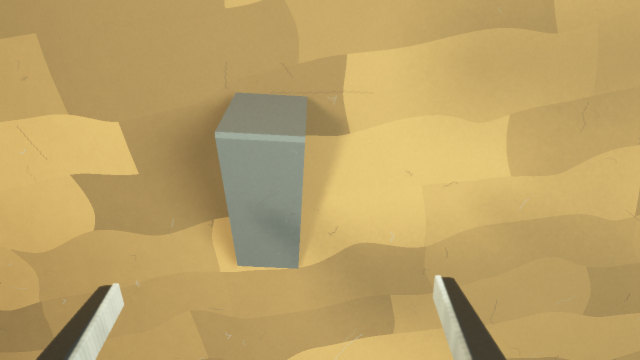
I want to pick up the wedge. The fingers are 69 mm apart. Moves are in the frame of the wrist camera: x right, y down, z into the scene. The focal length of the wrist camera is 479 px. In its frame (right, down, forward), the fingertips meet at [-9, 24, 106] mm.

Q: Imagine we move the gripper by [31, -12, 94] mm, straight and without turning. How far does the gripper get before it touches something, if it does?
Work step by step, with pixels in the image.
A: Path of the gripper's tip: [277, 289] to [372, 209]
Height above the table: 96 mm to 6 mm
After 81 mm, a finger hits the wedge at [269, 214].
Answer: About 81 mm

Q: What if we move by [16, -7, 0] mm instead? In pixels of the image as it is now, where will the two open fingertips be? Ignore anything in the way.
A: [196, 263] and [507, 256]

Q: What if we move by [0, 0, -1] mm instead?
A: [120, 295] and [436, 287]
